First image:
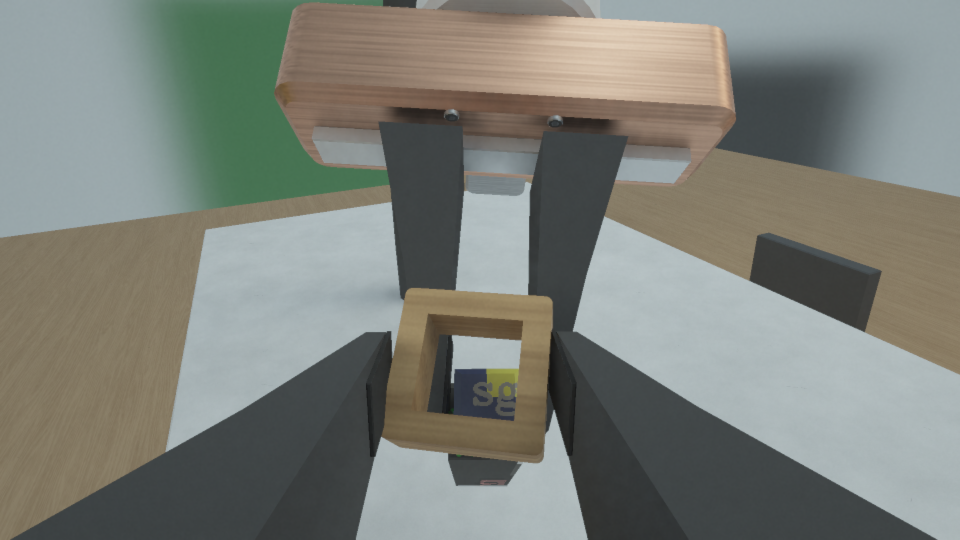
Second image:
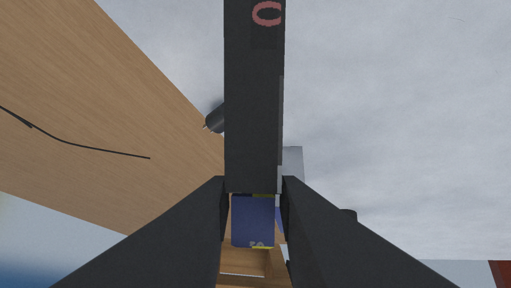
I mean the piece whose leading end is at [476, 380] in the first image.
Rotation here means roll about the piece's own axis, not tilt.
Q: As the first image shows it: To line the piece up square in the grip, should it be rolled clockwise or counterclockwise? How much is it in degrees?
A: counterclockwise, 7.6 deg
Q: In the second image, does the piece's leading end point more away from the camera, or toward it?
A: toward
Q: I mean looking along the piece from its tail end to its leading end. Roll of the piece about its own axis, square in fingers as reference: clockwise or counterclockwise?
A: clockwise
